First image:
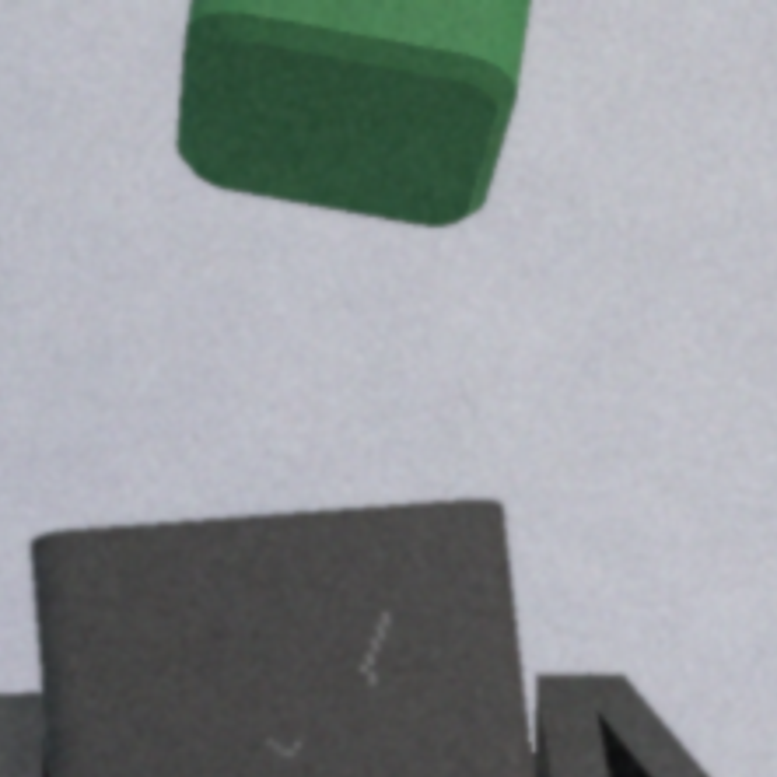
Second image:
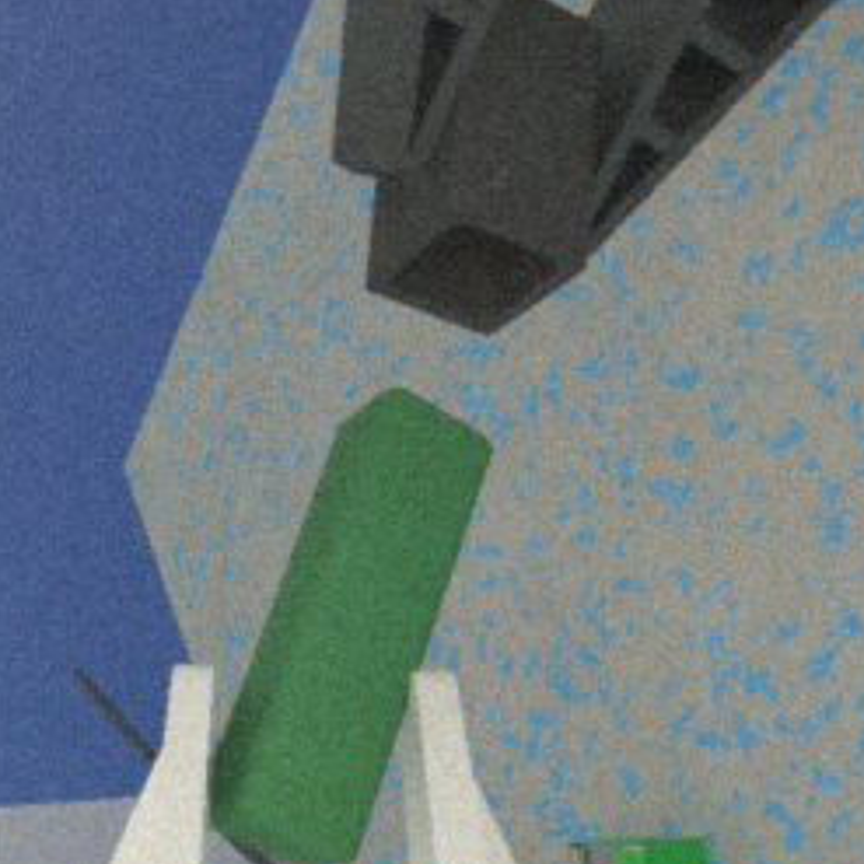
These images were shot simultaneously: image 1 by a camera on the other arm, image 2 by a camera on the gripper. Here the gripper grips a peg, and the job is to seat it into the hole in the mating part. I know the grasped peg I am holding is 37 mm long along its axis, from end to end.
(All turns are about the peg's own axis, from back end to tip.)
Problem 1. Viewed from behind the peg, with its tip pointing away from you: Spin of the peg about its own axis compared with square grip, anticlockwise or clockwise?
clockwise
